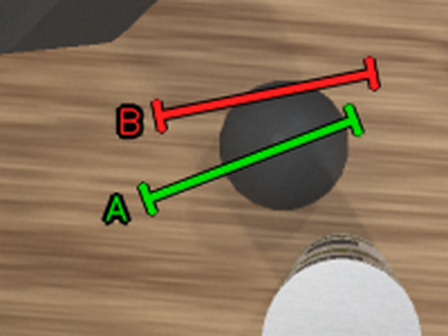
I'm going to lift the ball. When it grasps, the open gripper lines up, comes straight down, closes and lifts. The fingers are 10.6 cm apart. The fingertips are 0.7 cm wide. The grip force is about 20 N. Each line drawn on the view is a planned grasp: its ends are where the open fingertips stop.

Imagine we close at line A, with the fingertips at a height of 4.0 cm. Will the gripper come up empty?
No
